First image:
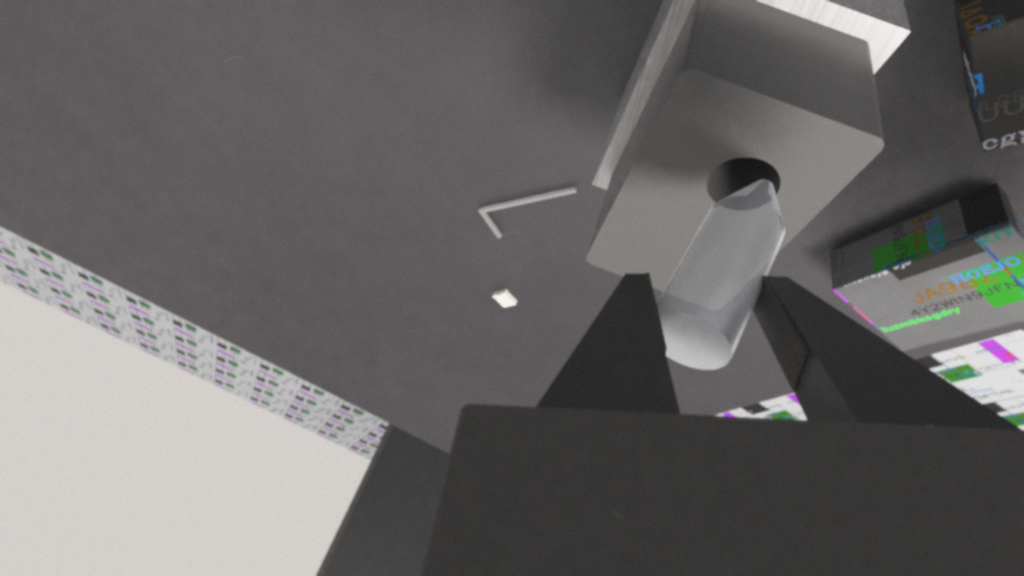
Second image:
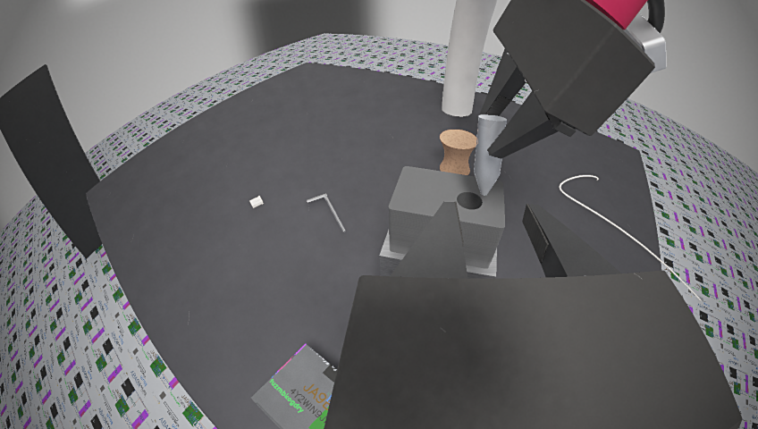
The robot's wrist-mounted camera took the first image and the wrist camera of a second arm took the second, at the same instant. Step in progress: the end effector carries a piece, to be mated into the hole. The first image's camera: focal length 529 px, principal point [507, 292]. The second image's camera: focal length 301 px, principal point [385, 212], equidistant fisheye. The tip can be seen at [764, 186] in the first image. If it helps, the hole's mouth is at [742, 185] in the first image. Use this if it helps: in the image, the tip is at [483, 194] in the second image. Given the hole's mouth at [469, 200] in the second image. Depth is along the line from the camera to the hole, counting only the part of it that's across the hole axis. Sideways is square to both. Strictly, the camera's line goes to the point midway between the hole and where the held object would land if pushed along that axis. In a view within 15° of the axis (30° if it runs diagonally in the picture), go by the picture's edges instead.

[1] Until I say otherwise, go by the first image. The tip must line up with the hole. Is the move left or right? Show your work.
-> Tip at [764, 186], hole at [742, 185]
Gap along the axis ≈ 10.9 mm
Pushed straight in, it lands at [765, 164]
Its miss has a component of 21.4 px right
Scale that way ≈ 3.4 px/mm
Offset = 21.4 / 3.4 = 6.3 mm
Final answer: left
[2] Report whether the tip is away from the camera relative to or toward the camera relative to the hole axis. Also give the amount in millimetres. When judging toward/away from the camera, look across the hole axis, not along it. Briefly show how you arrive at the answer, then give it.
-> The first image: tip at [764, 186], hole at [742, 185]
The second image: tip at [483, 194], hole at [469, 200]
Let g be the gap along the axis, d the offset away from the first image's camera, and s the offset to the right in the first image
s ≈ 6.3 mm
In the first image it looks 0.4 mm out along the axis: 0.64 g + 0.77 d - 0.02 s = 0.4
In the second image it looks 7.8 mm out along the axis: 0.76 g - 0.35 d - 0.54 s = 7.8
Solving: g = 10.9 mm, d = -8.4 mm
Final answer: toward, 8.4 mm
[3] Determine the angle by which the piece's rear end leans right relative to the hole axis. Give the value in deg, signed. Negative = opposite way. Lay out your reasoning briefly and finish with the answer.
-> Tip at [764, 186]
50 mm back along its center line: [706, 302]
If it were straight, that would be at [756, 317]
The difference has a component of 51.1 px left
At about 4.27 px/mm, that's 51.1 / 4.27 = 12.0 mm
Its rear end leans asin(12.0 / 50) = 14° that way, so its tip points right
Final answer: -14
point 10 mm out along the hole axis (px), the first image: [740, 205]
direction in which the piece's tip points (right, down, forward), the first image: [0.53, -0.69, 0.49]
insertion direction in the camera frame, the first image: [0.31, -0.77, 0.56]
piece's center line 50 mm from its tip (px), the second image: [491, 135]
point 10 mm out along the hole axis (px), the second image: [471, 191]
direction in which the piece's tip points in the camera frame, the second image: [0.02, 0.86, 0.50]
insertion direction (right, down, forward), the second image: [0.02, 0.72, 0.70]
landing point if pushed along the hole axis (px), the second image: [481, 203]
